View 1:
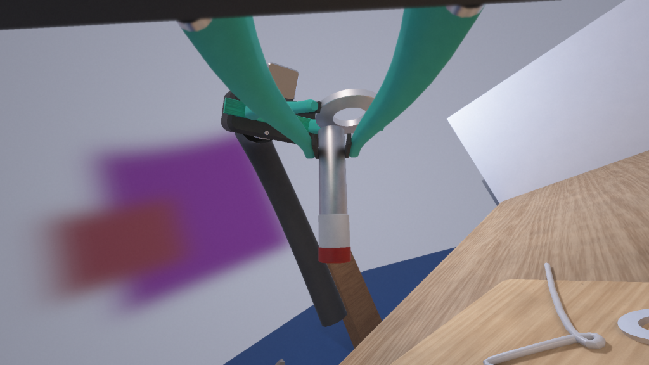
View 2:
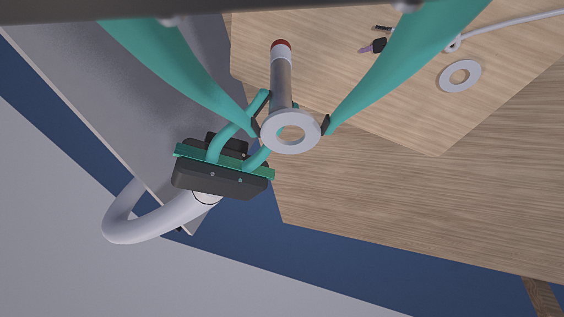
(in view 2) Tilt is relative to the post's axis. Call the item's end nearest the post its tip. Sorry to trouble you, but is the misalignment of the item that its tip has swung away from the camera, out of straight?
Yes
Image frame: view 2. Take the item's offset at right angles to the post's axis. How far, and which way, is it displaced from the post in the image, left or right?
7.5 mm right
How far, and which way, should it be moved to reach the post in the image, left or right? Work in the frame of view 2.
7.5 mm left
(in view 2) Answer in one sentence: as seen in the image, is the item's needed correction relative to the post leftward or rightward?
Its needed correction is leftward.
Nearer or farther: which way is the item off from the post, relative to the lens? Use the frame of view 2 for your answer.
Farther
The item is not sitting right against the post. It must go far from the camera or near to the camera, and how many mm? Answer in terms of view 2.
Near to the camera, by 11.9 mm.
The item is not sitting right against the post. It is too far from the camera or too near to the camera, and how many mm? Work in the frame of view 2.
Too far from the camera, by 11.9 mm.
